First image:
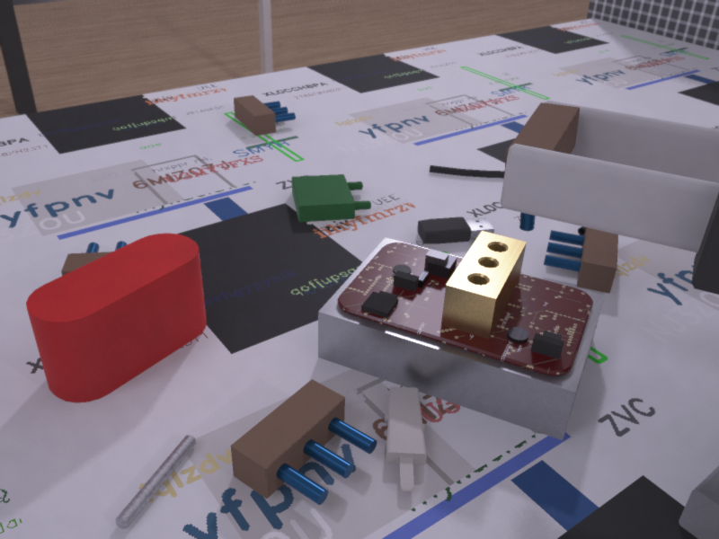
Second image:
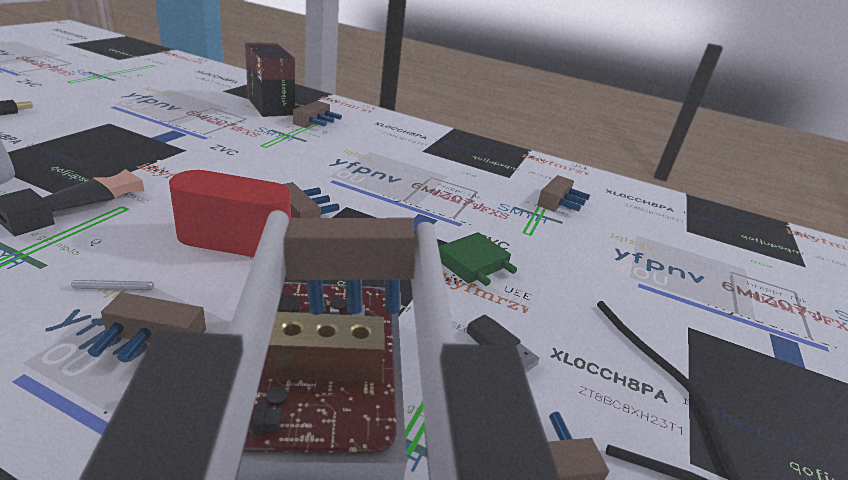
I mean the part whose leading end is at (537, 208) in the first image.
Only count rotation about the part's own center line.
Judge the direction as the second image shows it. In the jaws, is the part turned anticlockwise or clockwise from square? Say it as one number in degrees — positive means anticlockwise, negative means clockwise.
-2
